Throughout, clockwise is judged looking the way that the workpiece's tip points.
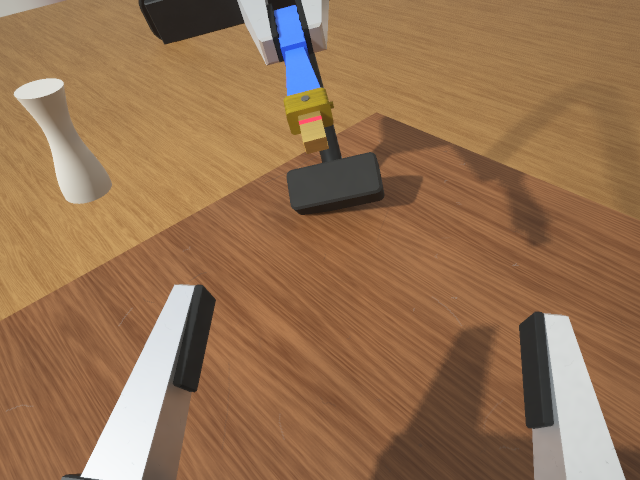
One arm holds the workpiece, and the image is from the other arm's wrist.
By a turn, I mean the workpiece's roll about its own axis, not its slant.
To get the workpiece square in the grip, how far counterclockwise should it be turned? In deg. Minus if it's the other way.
0.0
